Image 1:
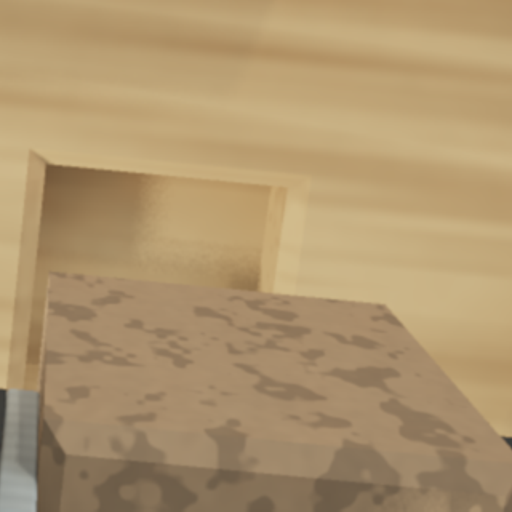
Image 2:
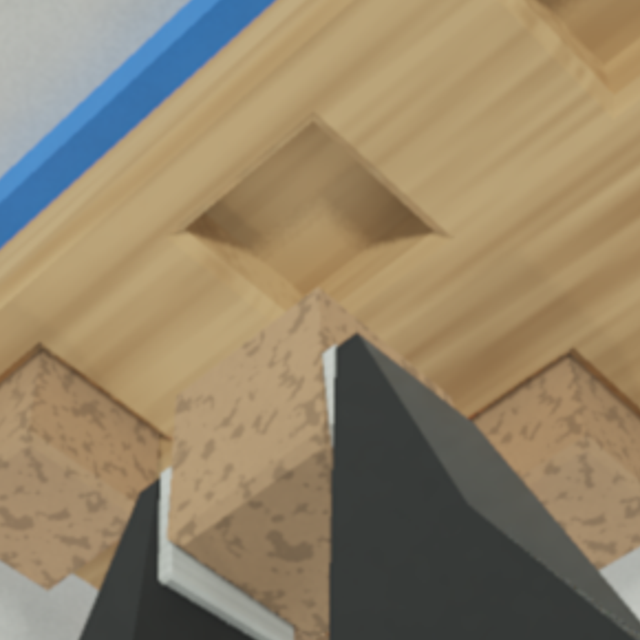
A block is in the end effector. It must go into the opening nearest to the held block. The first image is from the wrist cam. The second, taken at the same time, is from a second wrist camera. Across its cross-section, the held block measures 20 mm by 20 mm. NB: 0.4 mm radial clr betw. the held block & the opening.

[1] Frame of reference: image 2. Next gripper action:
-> It's lined up and straight, so slide it straight in.
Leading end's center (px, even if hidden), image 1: (194, 437)
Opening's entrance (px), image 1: (154, 297)
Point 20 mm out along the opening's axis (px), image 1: (179, 392)
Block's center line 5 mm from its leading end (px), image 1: (205, 476)
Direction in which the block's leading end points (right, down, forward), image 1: [0.01, -0.17, 0.98]
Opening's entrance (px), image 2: (309, 237)
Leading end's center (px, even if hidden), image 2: (313, 390)
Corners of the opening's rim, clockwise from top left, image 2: (183, 236), (312, 127), (435, 238), (306, 335)
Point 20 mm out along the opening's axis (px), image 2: (312, 345)
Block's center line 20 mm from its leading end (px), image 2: (318, 531)
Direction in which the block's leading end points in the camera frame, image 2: [0.01, -0.64, 0.76]
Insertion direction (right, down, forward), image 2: [0.01, -0.64, 0.76]
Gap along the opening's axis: 27.1 mm
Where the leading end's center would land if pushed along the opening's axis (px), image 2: (309, 238)
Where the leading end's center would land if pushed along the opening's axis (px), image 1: (156, 295)
